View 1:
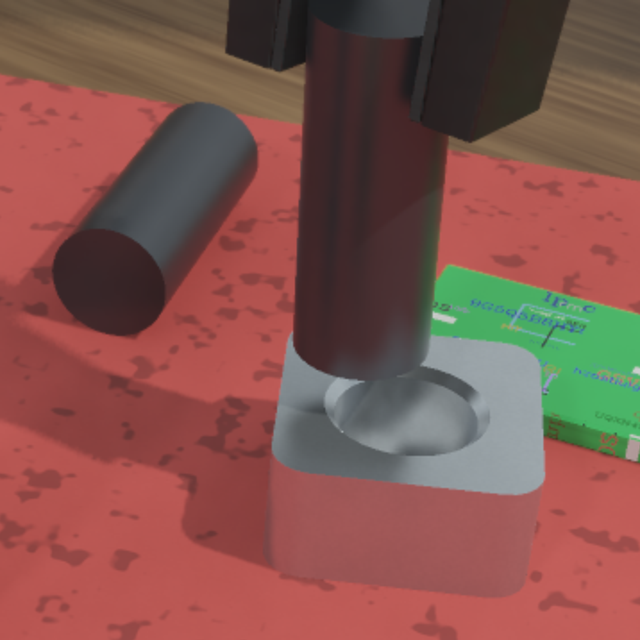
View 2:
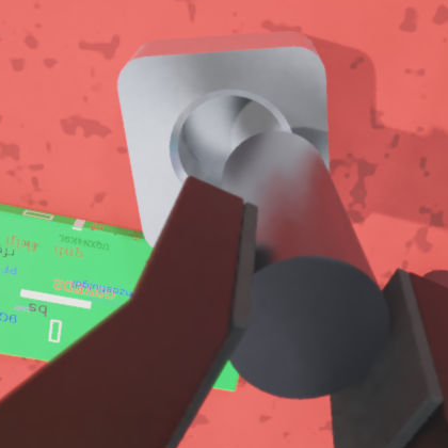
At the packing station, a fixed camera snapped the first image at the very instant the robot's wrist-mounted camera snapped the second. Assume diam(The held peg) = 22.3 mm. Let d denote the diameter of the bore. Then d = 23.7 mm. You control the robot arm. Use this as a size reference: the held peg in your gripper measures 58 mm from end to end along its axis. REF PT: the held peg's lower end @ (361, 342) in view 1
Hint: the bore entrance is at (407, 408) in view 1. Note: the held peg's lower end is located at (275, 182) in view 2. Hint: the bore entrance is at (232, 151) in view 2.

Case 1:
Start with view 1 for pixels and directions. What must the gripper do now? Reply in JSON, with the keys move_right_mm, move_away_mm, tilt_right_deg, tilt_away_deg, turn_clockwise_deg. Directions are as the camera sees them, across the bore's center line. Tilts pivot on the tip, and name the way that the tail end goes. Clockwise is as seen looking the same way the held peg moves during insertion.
{"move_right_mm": 8.7, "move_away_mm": -4.4, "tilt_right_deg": 2, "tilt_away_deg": 1, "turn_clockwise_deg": 0}
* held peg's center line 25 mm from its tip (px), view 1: (370, 207)
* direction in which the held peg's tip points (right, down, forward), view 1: [-0.03, 0.82, 0.58]
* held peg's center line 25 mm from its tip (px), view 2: (285, 230)
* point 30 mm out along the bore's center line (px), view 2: (229, 205)
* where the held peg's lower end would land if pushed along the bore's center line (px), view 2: (273, 168)
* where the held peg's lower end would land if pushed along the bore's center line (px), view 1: (356, 387)
